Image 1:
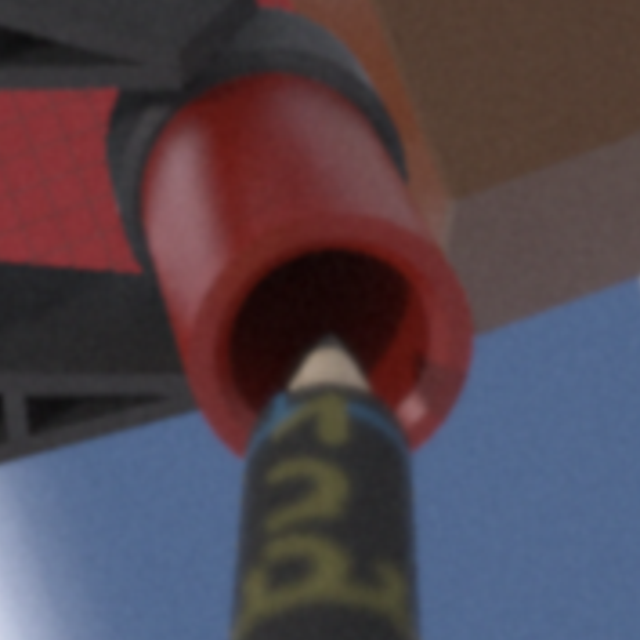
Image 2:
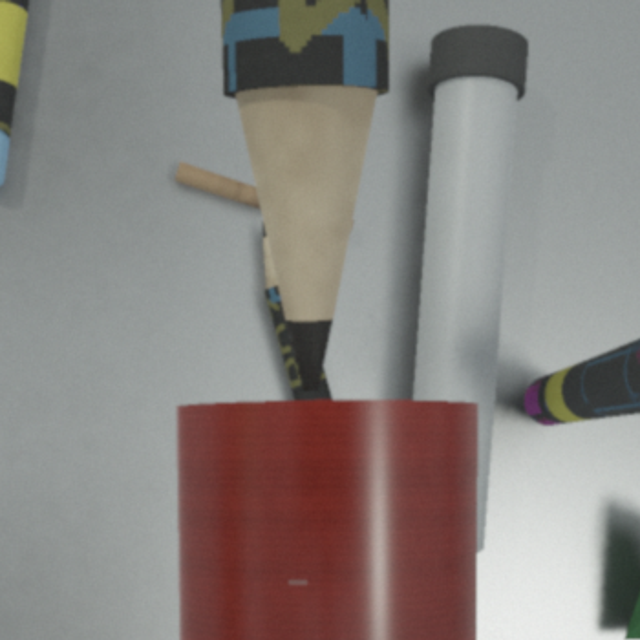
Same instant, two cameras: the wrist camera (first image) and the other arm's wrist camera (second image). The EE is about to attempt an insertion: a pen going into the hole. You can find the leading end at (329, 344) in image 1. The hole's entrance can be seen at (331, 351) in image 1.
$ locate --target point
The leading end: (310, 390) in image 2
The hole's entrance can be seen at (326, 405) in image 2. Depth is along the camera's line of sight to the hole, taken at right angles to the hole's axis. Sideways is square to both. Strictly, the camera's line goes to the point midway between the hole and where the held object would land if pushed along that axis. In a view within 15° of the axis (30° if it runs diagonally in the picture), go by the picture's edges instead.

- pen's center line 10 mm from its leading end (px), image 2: (307, 206)
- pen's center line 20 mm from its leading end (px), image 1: (327, 494)
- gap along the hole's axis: 0.9 mm
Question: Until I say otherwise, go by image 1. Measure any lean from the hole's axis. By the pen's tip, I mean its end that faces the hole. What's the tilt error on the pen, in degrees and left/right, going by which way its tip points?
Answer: 9° right
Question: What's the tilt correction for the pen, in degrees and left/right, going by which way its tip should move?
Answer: 9° left
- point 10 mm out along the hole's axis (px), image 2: (325, 226)
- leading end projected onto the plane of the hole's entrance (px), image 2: (310, 405)
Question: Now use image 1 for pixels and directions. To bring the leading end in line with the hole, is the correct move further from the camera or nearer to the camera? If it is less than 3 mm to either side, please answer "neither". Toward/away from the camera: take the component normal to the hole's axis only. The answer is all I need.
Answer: neither
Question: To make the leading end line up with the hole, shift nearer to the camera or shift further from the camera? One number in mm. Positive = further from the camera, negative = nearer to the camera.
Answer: 0.9
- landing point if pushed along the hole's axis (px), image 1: (327, 338)
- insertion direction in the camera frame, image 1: [-0.11, -0.49, 0.86]
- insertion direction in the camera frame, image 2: [0.01, 1.00, 0.07]
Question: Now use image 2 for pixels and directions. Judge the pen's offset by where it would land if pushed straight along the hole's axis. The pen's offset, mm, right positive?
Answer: -0.9 mm
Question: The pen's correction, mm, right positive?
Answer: 0.9 mm
